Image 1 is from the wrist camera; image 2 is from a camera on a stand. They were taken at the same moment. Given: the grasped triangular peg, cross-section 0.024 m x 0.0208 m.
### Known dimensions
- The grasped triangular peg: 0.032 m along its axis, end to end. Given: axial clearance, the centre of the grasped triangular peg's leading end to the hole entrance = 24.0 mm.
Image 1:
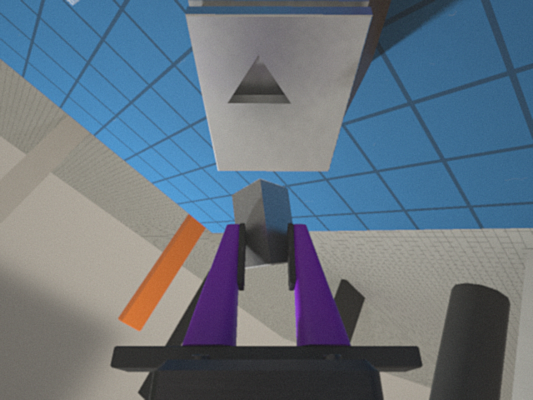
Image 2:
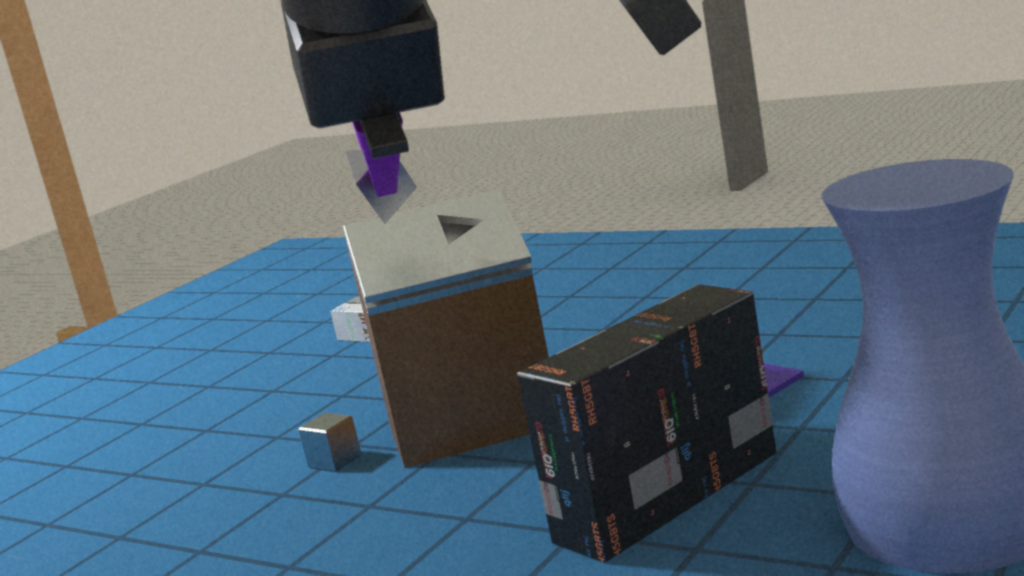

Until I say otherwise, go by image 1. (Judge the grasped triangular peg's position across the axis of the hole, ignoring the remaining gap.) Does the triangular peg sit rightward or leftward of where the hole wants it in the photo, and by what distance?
Rightward, 0.8 mm
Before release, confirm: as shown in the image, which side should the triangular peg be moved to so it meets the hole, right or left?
Left
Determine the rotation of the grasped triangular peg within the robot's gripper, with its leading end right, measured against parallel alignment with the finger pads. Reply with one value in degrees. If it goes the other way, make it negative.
-7
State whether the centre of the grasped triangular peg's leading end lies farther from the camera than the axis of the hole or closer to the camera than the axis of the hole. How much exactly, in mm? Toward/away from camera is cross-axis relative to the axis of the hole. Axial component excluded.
29.0 mm farther
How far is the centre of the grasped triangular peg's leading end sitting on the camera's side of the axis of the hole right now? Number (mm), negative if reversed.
-29.0
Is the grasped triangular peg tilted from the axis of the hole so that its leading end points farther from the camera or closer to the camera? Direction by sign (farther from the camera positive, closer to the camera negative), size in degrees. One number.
-18
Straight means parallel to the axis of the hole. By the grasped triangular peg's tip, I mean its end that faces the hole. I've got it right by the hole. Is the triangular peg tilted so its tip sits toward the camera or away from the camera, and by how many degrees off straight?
Tip toward the camera, 18°
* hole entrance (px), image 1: [259, 88]
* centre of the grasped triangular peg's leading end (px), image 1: [259, 186]
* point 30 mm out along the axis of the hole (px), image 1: [257, 154]
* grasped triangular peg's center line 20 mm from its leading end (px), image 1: [266, 235]
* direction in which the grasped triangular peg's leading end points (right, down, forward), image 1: [-0.13, -0.97, 0.20]
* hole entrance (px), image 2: [456, 226]
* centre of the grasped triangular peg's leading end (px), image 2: [392, 201]
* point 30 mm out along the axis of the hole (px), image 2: [449, 177]
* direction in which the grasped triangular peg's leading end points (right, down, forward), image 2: [0.34, 0.54, 0.77]
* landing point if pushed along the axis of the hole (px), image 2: [399, 240]
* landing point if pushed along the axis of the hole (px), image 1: [260, 140]
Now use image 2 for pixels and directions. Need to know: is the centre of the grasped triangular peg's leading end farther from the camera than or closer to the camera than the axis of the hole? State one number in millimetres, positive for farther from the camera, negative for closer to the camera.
-3.9
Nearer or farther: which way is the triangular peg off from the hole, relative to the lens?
Nearer
